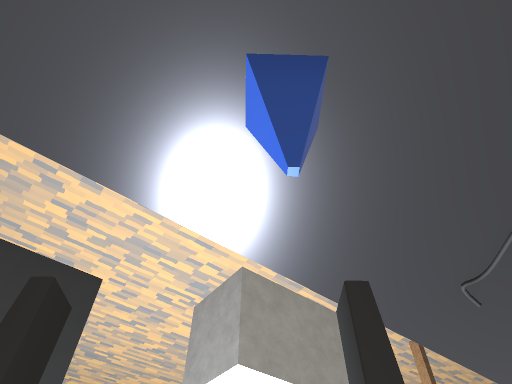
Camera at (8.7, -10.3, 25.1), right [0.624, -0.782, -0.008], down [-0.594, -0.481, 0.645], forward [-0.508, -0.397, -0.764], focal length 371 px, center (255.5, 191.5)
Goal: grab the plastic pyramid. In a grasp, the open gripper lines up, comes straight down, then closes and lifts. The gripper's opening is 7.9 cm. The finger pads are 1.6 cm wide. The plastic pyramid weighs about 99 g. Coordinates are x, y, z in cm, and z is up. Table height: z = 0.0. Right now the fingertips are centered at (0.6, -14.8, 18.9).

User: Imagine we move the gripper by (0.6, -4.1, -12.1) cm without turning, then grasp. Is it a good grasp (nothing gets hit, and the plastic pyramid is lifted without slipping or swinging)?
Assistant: Yes
